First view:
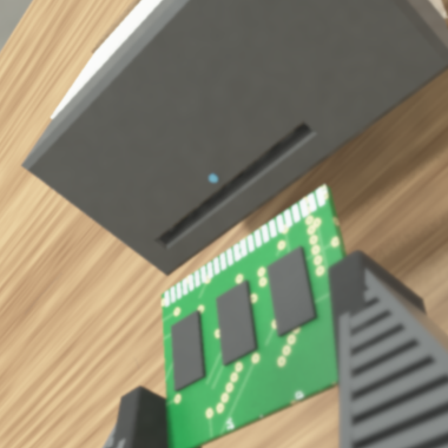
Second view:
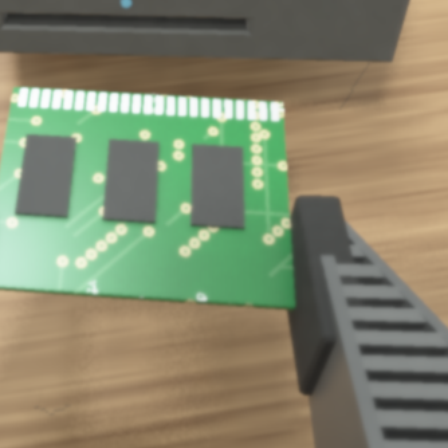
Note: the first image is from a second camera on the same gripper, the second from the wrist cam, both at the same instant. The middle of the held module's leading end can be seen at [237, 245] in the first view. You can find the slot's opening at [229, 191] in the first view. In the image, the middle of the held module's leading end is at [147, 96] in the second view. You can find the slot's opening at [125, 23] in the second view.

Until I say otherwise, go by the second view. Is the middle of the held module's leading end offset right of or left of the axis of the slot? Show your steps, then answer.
Leading end at [147, 96], slot at [125, 23]
Gap along the axis ≈ 20.7 mm
Pushed straight in, it lands at [146, 32]
Its miss has a component of 20.5 px right
Scale that way ≈ 5.04 px/mm
Offset = 20.5 / 5.04 = 4.1 mm
Answer: right
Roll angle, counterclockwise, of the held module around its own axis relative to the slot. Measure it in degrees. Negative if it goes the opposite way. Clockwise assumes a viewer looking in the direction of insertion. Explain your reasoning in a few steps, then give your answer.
Across its leading end, its midline runs from [16, 88] to [279, 103]
Matched to the slot, that would run from [16, 88] to [279, 103]
So it's rolled about 0°
Answer: 0
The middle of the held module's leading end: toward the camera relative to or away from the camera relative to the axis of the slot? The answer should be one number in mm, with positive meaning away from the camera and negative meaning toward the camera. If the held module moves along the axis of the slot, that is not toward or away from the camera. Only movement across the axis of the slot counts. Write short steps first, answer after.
The second view: leading end at [147, 96], slot at [125, 23]
The first view: leading end at [237, 245], slot at [229, 191]
Let g be the gap along the axis, d the offset away from the second view's camera, and s the offset to the right in the second view
s ≈ 4.1 mm
In the second view it looks 12.7 mm out along the axis: 0.53 g + 0.85 d - 0.02 s = 12.7
In the first view it looks 4.0 mm across the axis (right is positive): 0.84 d + 0.54 s = 4.0
Solving: g = 20.7 mm, d = 2.1 mm
Answer: +2.1
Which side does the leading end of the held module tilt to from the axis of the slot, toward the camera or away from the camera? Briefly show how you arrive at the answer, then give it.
If it were straight, the held module would be seen about 38° from end-on
It's seen about 58° from end-on
Its tail end leans 58 - 38 = 20° away from the camera, so its leading end points toward the camera
Answer: toward
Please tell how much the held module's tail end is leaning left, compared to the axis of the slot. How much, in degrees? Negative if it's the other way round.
+3
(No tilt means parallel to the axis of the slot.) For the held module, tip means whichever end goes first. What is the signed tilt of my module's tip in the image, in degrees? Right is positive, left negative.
3°
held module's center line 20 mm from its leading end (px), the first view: [249, 334]
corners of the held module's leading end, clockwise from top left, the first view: [162, 292], [322, 184], [328, 188], [167, 294]
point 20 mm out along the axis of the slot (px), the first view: [216, 247]
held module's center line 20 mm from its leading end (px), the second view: [141, 200]
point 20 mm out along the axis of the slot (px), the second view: [124, 83]
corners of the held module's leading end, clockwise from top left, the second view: [16, 86], [280, 101], [278, 106], [17, 91]
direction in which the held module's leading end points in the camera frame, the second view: [0.07, -0.84, 0.54]
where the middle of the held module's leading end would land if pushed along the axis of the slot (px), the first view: [248, 187]
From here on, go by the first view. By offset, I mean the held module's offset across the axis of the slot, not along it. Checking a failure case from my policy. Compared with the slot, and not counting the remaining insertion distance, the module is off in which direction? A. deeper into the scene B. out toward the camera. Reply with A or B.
B
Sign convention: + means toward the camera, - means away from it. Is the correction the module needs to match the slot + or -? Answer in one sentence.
The correction is -.
